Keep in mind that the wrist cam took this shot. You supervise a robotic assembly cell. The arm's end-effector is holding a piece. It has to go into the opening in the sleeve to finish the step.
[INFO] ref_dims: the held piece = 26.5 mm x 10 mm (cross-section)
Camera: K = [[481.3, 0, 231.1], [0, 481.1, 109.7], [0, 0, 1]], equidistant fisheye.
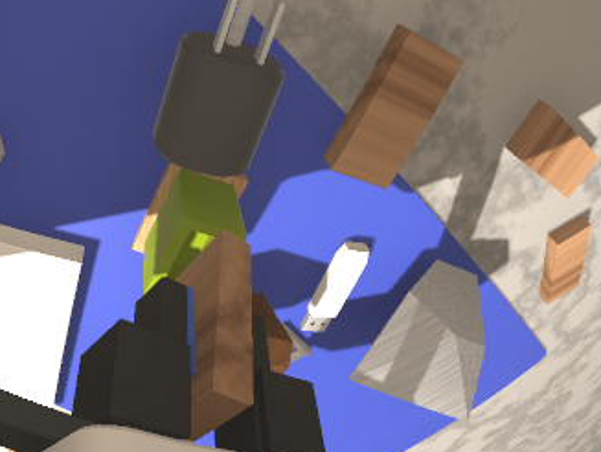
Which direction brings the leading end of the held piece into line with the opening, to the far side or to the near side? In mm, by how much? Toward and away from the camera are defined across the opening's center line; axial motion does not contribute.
9.1 mm to the far side

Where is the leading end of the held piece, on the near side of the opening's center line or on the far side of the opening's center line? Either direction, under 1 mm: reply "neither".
Near side

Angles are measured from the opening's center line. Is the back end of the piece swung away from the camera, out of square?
No

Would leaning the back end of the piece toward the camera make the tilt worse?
Yes

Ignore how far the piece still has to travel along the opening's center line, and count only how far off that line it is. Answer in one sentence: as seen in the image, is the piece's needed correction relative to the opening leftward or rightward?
Its needed correction is leftward.

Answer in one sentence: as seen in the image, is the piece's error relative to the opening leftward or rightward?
Its error is rightward.

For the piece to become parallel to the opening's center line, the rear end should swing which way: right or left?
Right

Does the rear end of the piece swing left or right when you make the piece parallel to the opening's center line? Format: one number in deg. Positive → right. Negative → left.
8

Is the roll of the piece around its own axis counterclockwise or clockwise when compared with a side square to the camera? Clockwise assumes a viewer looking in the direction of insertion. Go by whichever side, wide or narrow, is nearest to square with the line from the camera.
Clockwise

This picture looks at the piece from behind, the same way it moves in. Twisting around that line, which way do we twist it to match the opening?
Counterclockwise.
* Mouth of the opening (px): [192, 269]
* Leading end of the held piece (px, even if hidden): [210, 263]
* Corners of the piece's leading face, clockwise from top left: [223, 229], [248, 244], [198, 294], [174, 280]
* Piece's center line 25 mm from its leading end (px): [205, 322]
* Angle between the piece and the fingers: 10°
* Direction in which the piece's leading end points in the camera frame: [0.02, -0.36, 0.93]
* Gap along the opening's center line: 7.8 mm
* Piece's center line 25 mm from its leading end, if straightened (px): [219, 326]
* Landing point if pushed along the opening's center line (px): [208, 247]
